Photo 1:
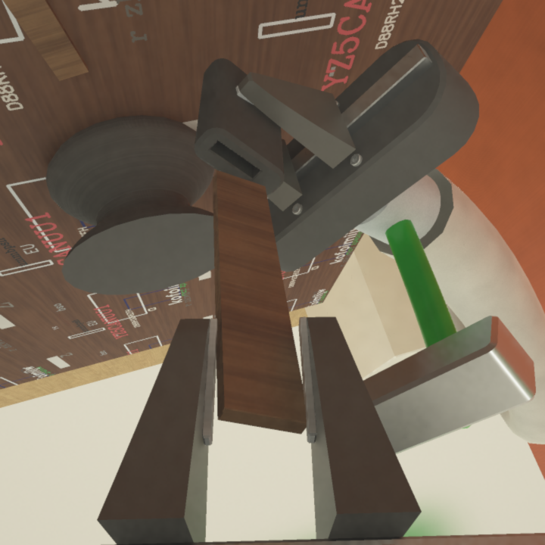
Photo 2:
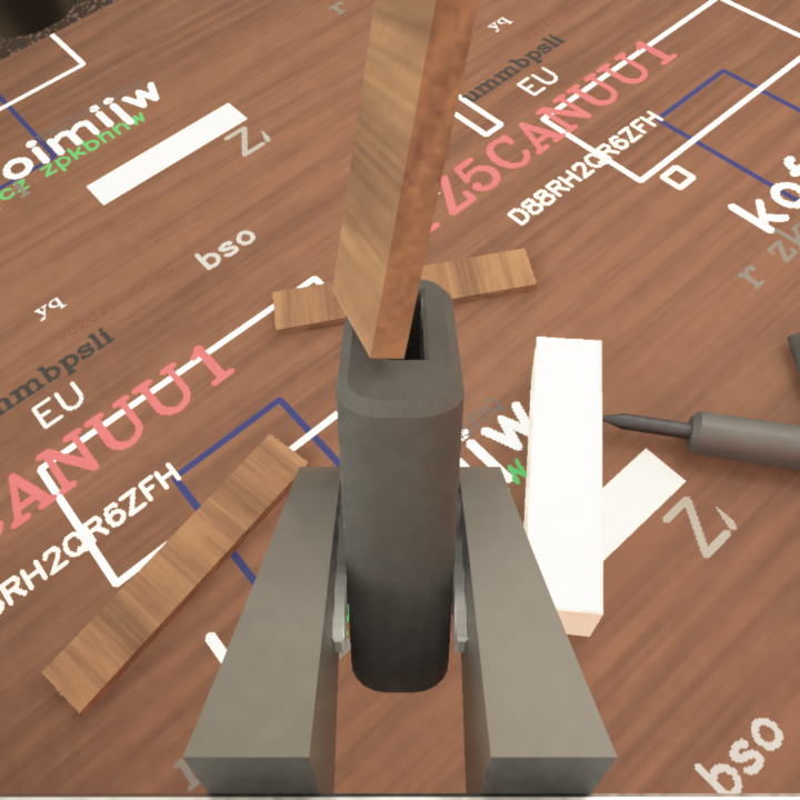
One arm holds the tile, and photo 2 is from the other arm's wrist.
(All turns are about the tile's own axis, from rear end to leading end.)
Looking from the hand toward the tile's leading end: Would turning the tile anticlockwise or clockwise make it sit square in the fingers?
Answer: anticlockwise
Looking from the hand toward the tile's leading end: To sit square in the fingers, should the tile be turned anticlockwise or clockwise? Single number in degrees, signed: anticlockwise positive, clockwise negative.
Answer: 23.0
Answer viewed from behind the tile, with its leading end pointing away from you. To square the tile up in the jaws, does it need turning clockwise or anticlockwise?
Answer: anticlockwise
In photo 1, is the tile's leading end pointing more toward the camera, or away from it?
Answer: away
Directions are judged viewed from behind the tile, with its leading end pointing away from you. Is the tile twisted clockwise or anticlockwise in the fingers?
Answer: clockwise
